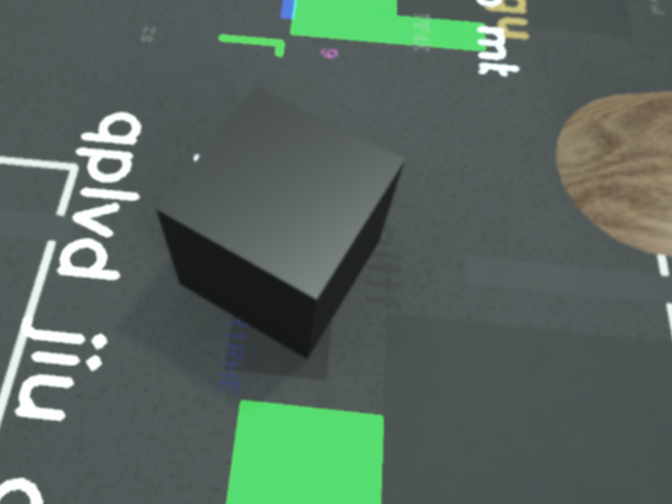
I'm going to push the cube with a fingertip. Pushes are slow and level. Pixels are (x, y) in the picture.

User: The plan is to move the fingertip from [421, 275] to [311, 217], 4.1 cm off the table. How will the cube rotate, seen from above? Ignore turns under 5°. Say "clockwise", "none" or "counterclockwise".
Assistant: none
